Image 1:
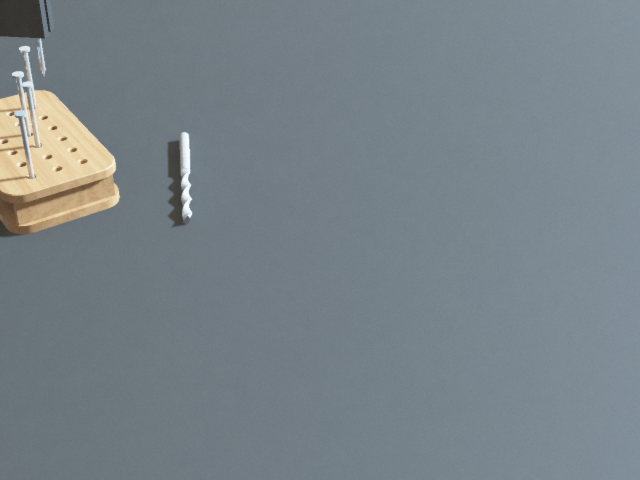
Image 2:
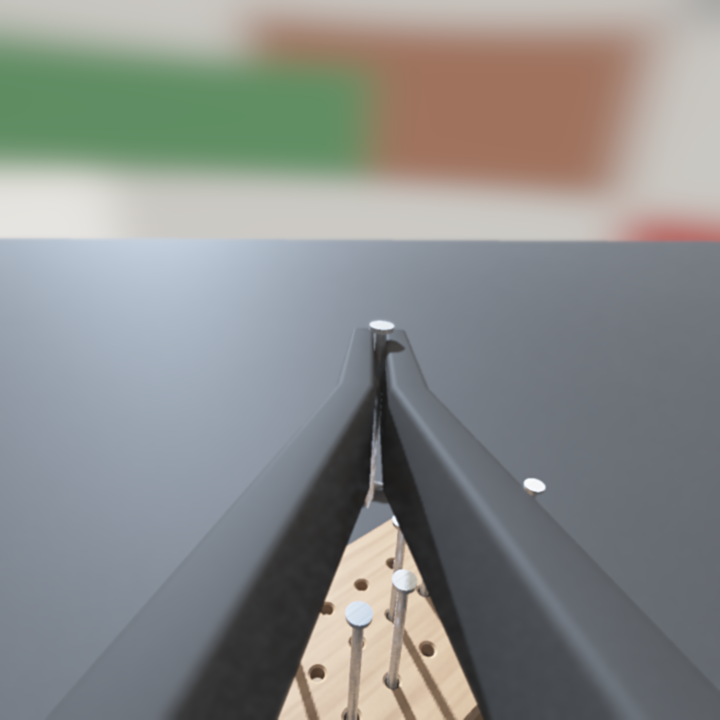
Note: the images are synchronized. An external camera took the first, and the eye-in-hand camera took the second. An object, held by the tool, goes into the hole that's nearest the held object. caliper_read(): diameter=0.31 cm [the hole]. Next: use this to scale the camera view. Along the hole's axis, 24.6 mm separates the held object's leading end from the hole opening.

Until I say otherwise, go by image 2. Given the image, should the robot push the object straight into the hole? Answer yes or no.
Yes. It's lined up and straight, so push it straight in.
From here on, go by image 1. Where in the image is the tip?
(43, 76)
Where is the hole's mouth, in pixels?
(52, 127)
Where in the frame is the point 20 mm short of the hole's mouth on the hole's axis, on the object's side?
(46, 86)
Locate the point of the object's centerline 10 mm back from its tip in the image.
(40, 54)
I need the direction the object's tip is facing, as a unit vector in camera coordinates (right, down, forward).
[-0.03, 0.81, 0.59]
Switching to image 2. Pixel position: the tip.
(367, 507)
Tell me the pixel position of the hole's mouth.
(361, 585)
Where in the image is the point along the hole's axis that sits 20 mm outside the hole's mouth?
(366, 522)
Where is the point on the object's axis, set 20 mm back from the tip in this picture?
(373, 431)
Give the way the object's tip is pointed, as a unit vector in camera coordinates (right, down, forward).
[-0.06, 0.91, 0.42]
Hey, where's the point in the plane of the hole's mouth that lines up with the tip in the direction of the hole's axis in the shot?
(361, 585)
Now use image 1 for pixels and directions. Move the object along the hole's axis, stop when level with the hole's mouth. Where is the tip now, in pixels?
(52, 127)
